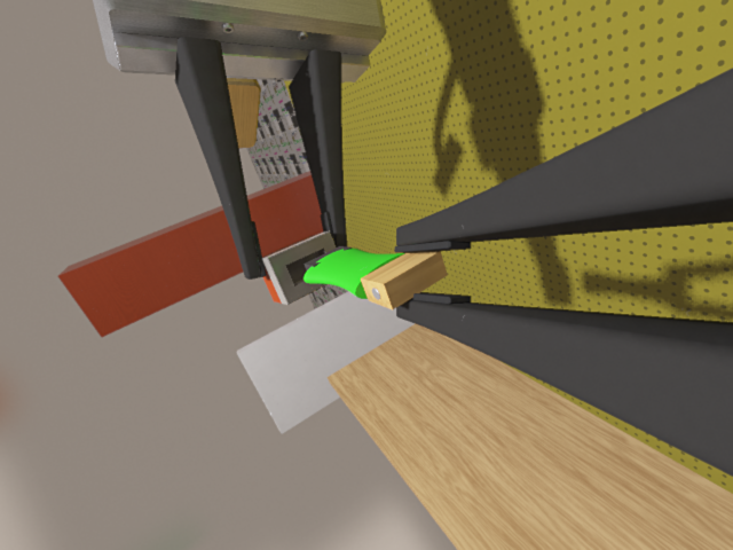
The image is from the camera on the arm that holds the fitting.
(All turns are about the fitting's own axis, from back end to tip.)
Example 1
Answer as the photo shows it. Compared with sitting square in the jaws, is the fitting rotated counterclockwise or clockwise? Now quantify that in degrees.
counterclockwise, 26°
